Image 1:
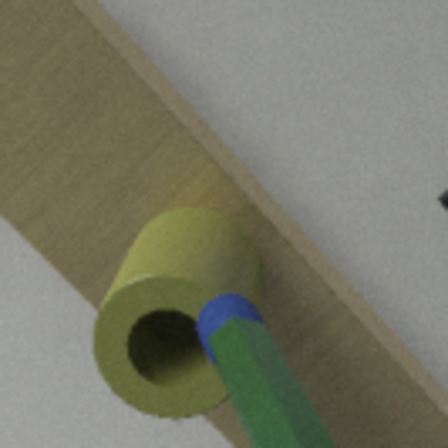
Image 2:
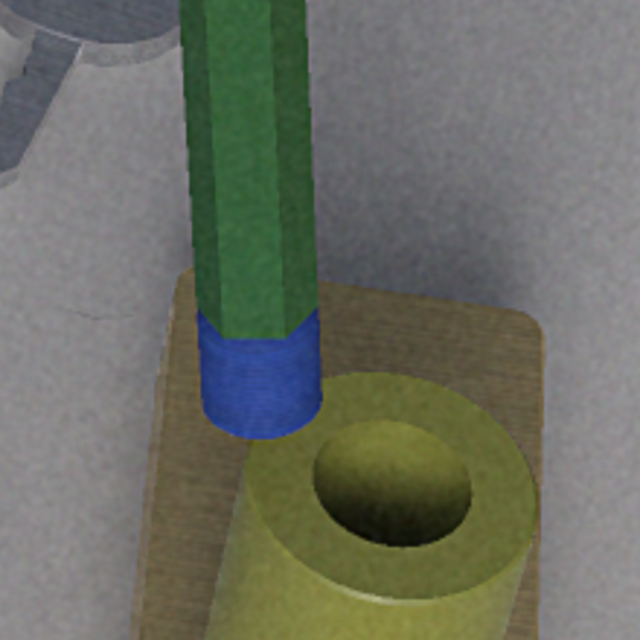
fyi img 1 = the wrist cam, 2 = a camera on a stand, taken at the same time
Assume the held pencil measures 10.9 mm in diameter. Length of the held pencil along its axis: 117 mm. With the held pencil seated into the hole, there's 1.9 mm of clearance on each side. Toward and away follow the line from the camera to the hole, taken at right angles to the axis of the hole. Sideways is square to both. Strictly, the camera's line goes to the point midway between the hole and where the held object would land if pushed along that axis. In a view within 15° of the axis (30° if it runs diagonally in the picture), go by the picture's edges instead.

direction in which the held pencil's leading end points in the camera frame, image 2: [0.05, 0.85, 0.52]
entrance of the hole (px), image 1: [168, 349]
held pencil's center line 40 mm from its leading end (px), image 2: [244, 44]
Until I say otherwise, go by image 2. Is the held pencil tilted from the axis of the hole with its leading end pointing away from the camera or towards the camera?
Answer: towards
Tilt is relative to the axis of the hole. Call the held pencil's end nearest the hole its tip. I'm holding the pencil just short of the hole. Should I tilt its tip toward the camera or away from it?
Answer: Away from the camera.
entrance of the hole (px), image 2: [392, 483]
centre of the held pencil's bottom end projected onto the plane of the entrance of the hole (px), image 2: [254, 442]
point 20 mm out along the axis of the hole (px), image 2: [429, 338]
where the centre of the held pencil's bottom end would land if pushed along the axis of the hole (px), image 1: [230, 313]
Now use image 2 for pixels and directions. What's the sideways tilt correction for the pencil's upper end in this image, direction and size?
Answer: Right, 12°
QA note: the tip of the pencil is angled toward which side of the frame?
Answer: Right
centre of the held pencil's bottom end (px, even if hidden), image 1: [228, 322]
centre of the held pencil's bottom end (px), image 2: [262, 408]
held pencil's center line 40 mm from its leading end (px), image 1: [273, 412]
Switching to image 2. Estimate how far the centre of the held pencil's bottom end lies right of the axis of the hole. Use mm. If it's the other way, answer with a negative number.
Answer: -13.0
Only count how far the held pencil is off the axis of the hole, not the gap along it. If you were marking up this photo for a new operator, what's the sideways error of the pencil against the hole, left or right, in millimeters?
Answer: Left, 13.0 mm
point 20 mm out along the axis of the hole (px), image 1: [153, 392]
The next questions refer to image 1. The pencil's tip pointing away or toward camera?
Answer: away
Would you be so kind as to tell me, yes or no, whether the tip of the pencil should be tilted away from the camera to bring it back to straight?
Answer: No
